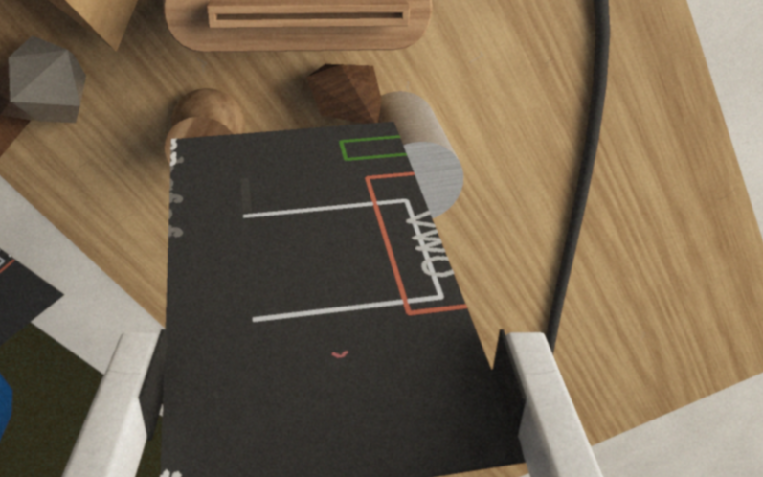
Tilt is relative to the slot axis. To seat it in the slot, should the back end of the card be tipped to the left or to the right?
left

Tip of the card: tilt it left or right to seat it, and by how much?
Right by 5°

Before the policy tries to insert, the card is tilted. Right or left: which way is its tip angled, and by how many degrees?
Left, 5 degrees

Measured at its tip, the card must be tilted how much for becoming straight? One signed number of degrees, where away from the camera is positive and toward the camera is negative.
+13°

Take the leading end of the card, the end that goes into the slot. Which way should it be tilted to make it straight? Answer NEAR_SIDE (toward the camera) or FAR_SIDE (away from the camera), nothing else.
FAR_SIDE

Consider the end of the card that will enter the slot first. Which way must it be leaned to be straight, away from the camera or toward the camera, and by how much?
Away from the camera, 13°

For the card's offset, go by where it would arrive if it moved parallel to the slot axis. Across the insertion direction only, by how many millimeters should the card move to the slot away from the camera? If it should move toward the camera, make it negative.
-14.8 mm

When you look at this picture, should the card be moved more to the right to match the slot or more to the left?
right

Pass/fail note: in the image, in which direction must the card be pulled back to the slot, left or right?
Right

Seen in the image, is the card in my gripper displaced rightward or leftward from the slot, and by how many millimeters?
Leftward, 8.8 mm
